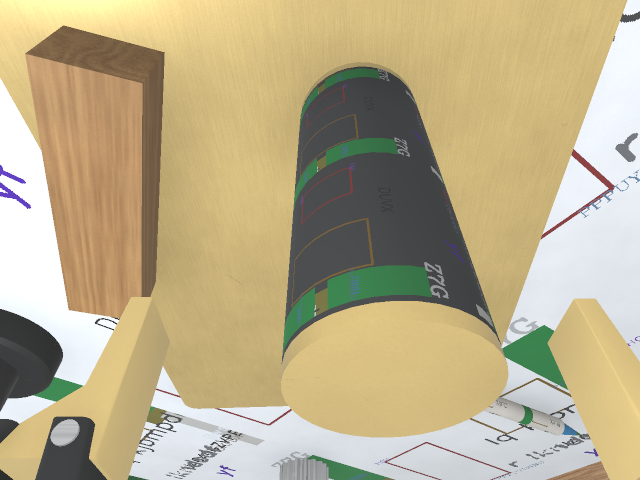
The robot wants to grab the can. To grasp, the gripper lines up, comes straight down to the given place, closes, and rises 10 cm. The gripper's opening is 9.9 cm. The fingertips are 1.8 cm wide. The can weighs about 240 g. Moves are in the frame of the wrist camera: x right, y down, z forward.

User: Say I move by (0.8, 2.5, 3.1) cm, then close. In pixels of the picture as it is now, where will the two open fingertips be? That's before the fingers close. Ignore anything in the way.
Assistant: (222, 379) and (532, 380)

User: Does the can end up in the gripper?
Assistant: No.
